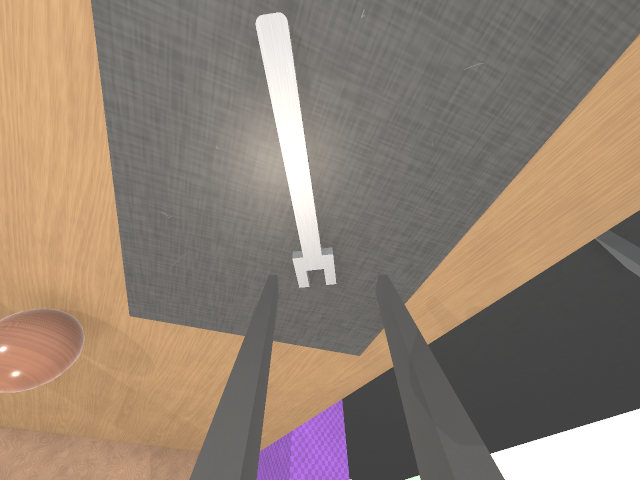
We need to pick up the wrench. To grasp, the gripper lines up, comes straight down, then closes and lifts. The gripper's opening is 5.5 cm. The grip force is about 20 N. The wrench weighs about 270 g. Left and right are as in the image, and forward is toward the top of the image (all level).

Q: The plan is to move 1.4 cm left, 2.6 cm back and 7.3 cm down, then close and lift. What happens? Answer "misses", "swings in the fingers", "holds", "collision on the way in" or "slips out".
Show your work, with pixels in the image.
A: Open fingertips: (273, 241) and (338, 241)
Their height above the table: 0.5 cm
Way in: clear.
The fingers overlap it by 0.5 cm from their tips.
Width at the pads: 1.7 cm
Once gripped, the pads press on it head-on.
Weight: about 270 g
Center of mass: (303, 201), 3.8 cm horizontally from the middle of where it's gripped
The pads can hold that.
Answer: holds
